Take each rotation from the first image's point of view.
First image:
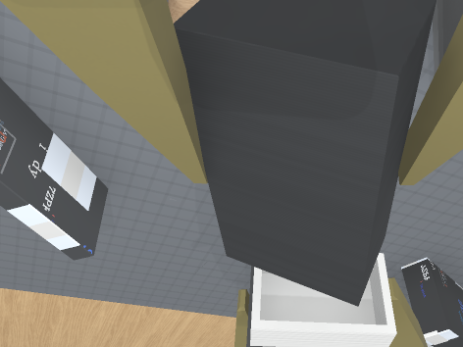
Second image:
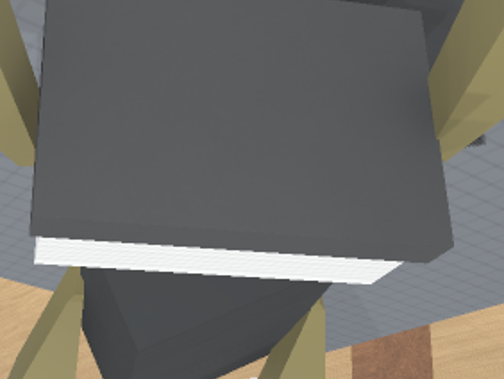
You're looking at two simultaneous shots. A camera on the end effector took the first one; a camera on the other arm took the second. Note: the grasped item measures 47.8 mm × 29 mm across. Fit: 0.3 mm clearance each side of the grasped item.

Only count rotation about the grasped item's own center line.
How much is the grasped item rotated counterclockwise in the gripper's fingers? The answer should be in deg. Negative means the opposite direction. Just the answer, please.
-24

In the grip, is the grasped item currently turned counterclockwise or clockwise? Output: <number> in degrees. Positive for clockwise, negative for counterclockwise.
24
